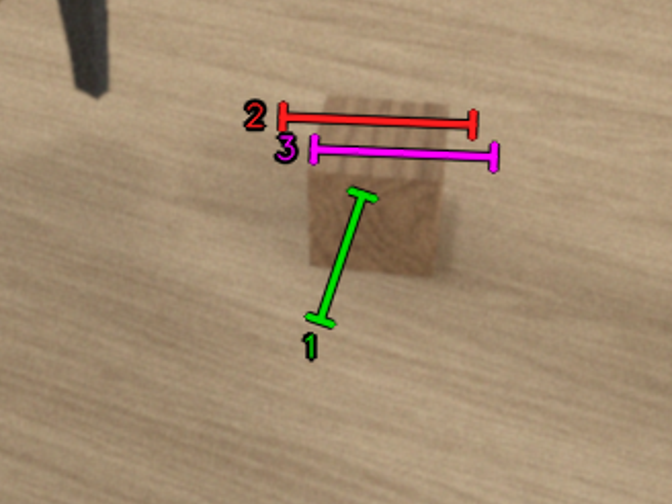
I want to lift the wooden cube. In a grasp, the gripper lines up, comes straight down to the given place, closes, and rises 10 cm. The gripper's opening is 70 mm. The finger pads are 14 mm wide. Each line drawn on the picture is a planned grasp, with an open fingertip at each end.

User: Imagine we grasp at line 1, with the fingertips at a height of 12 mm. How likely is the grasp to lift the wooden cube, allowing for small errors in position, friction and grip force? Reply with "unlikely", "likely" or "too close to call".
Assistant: unlikely
